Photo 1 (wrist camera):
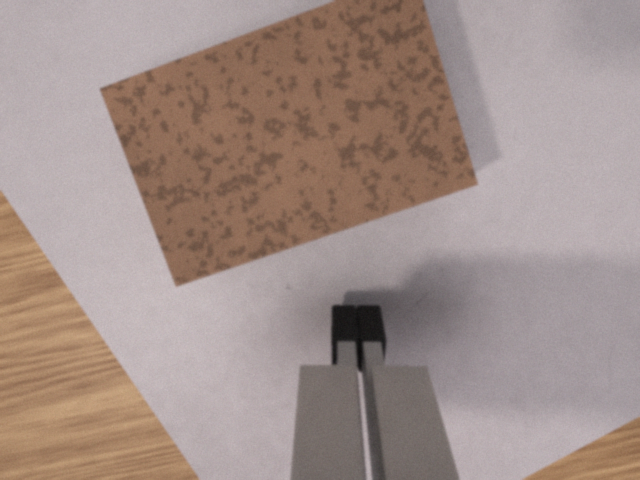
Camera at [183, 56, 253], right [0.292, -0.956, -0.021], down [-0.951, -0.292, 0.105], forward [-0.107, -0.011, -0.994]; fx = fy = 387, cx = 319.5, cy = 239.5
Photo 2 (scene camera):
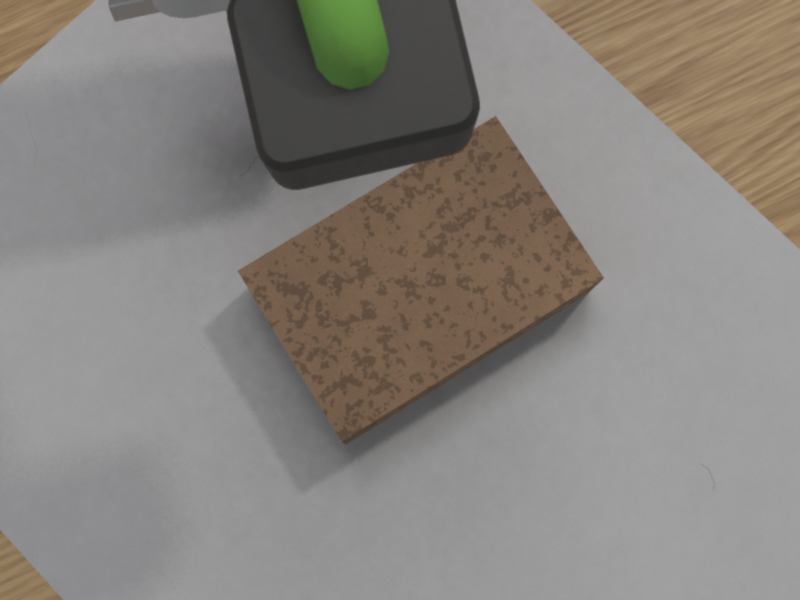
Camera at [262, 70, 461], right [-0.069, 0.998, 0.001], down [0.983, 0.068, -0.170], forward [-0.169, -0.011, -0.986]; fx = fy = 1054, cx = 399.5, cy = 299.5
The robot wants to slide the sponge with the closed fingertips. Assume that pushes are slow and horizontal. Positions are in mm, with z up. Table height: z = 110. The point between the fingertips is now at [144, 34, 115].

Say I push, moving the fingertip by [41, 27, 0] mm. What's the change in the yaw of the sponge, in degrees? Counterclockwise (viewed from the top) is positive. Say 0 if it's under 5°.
0
